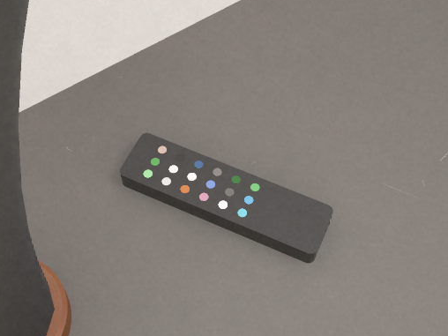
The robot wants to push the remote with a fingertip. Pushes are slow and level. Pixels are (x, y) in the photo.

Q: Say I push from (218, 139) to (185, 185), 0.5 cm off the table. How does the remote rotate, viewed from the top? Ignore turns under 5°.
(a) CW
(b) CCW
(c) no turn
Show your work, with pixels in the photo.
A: In the photo, it goes mostly down.
The center of mass is at (224, 195).
The push's line passes left of the center of mass.
Pushing down, left of the center of mass, turns it counterclockwise.
Answer: b
